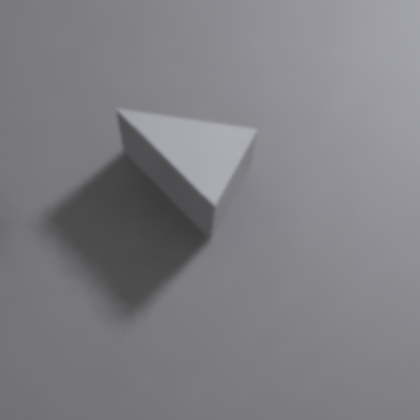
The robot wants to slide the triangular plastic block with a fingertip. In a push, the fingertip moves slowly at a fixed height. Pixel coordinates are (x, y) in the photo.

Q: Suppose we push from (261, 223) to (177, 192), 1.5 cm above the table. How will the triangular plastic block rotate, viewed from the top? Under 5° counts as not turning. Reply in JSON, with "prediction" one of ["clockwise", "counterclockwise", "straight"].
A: {"prediction": "clockwise"}
